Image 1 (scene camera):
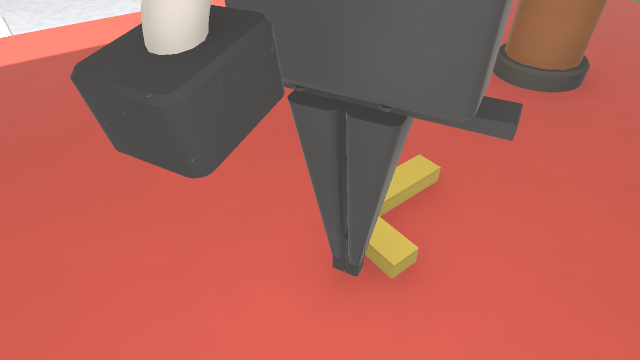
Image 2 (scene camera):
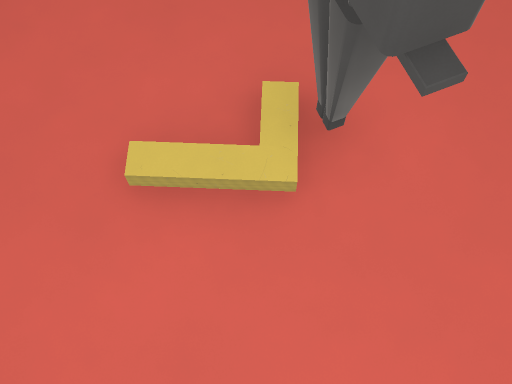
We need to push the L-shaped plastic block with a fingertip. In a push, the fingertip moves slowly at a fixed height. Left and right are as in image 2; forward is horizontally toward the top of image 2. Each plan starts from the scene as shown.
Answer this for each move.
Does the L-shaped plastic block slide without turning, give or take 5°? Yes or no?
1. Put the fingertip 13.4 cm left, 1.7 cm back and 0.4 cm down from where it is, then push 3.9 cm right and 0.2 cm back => Yes
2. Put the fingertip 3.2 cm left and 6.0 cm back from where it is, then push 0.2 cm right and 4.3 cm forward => No
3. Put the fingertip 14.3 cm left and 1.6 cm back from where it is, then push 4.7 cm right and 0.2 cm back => Yes
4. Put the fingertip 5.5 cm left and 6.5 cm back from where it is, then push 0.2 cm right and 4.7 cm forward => Yes
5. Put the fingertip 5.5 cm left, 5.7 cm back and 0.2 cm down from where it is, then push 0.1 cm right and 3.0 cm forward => Yes
